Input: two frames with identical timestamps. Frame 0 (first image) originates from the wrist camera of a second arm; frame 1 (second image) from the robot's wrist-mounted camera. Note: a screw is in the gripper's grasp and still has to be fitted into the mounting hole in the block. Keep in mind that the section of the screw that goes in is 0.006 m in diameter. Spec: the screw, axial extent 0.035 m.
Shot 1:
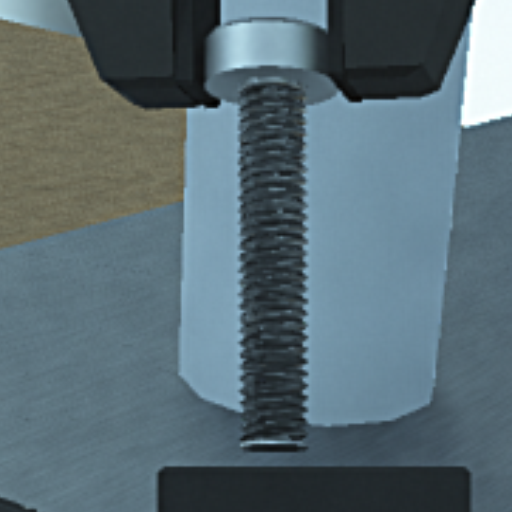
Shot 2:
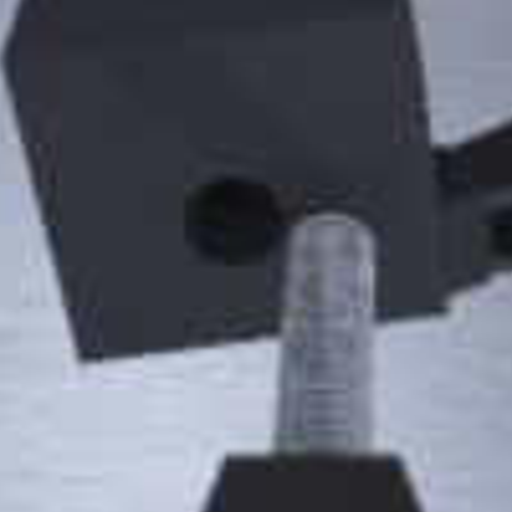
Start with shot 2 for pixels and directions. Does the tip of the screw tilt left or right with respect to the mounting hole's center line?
right
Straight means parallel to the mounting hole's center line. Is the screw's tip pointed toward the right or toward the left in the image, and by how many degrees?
Toward the right, 2°
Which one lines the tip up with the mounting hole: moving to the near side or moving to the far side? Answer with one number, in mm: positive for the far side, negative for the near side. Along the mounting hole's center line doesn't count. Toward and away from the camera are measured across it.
-0.3
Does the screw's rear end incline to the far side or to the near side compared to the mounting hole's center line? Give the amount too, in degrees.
far side, 1°
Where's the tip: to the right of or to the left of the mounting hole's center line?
right
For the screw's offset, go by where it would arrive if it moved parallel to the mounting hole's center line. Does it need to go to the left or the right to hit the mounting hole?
left
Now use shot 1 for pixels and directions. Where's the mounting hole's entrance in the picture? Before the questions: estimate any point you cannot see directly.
(298, 476)
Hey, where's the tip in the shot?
(274, 449)
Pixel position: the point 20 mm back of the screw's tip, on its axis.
(272, 213)
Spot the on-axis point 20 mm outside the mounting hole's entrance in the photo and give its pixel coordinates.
(298, 248)
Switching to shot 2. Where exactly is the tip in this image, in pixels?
(331, 247)
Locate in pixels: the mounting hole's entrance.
(234, 222)
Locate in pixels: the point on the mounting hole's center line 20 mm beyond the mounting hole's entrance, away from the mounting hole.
(216, 454)
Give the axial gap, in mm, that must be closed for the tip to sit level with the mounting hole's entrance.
1.9 mm
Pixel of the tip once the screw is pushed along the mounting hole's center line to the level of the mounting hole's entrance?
(331, 229)
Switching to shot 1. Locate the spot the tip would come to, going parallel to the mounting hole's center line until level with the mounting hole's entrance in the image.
(274, 471)
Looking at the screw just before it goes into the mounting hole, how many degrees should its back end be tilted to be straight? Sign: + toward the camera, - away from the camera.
+2°
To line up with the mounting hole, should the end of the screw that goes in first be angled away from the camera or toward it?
away
